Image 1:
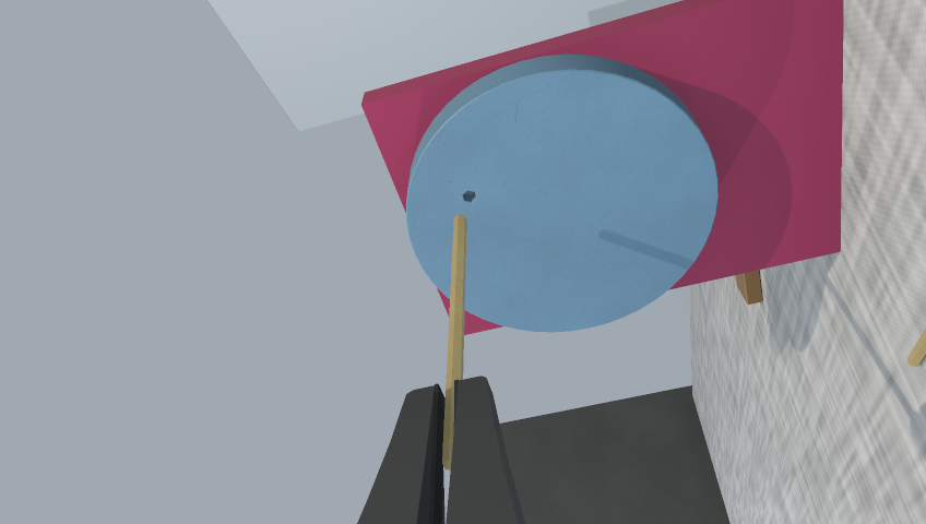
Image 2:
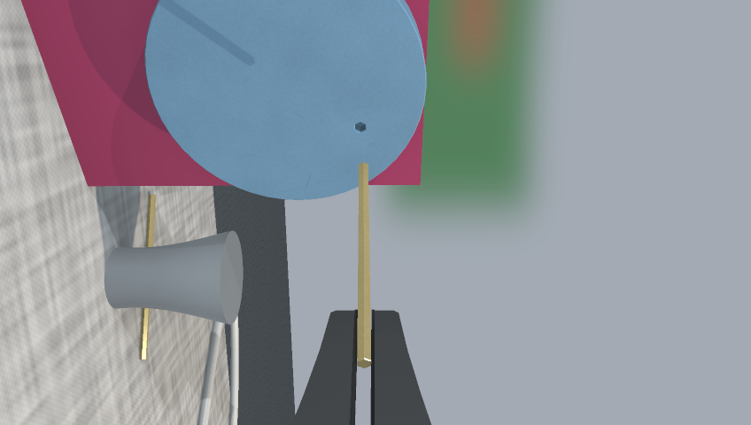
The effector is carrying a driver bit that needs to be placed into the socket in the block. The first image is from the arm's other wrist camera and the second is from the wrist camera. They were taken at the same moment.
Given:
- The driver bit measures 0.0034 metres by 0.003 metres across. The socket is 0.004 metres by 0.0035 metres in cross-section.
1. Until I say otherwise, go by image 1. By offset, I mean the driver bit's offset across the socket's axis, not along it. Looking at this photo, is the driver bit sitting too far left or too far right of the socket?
It's sitting too far left.
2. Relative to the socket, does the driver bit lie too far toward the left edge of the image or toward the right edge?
It lies too far toward the left edge.
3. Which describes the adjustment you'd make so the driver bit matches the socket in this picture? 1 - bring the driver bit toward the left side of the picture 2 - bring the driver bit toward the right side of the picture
2
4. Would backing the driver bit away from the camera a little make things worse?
No
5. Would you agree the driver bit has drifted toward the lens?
Yes
